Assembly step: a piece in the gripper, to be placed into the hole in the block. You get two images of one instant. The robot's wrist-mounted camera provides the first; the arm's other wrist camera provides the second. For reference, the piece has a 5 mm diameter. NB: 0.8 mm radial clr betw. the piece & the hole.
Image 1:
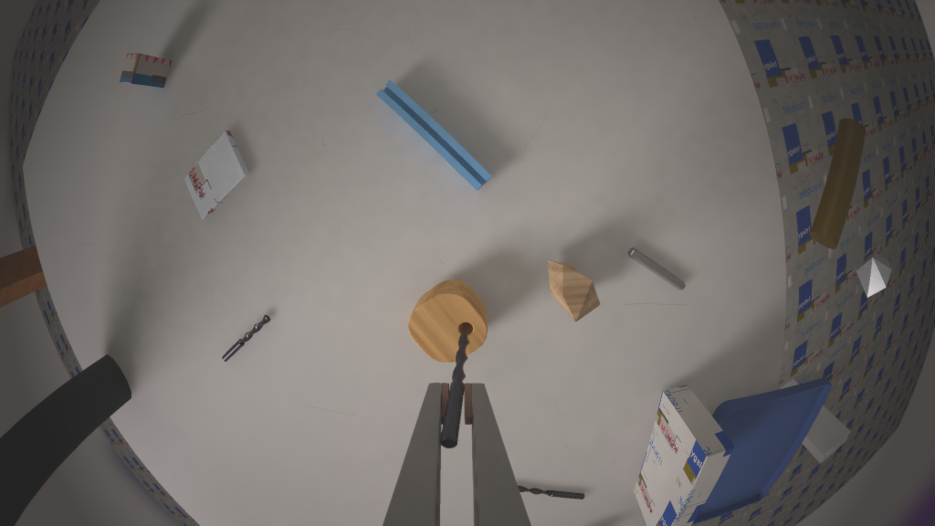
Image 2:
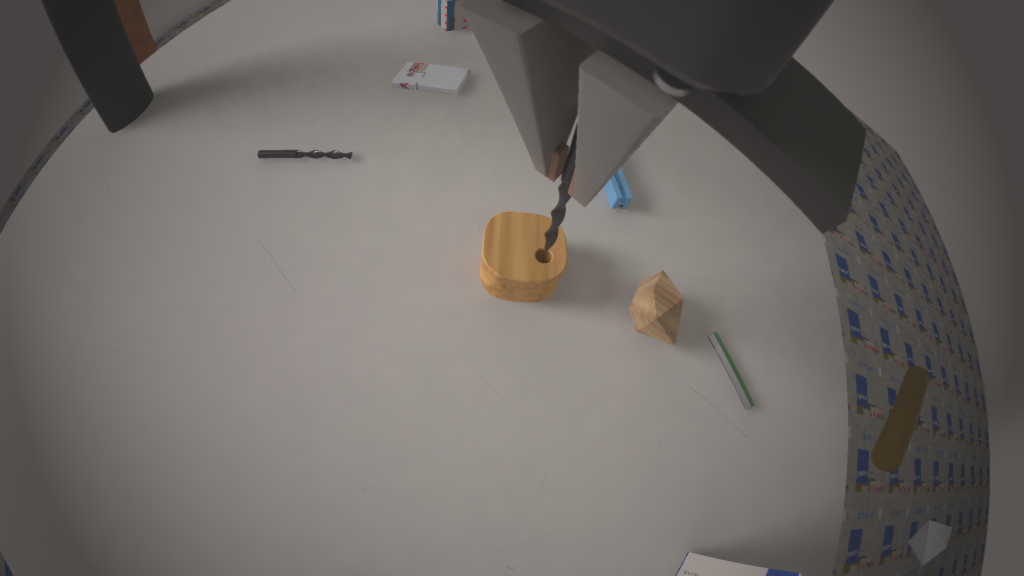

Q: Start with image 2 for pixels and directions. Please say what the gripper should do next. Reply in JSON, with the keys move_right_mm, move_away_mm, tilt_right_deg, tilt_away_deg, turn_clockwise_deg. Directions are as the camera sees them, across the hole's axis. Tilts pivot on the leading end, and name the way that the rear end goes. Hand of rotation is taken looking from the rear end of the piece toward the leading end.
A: {"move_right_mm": 0.1, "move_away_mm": 0.2, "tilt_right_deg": 1, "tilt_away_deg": 1, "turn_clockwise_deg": 0}
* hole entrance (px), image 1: (466, 329)
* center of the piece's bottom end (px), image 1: (465, 337)
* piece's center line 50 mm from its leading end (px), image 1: (453, 413)
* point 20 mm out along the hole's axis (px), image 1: (463, 350)
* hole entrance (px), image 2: (544, 255)
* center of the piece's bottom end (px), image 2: (547, 245)
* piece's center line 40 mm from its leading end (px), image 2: (572, 169)
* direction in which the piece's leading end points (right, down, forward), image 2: [-0.10, 0.46, 0.88]
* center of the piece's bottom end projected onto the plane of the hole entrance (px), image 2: (543, 255)
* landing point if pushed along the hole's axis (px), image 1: (465, 329)

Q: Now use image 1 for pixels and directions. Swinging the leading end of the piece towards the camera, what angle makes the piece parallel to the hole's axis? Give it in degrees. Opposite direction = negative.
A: -1
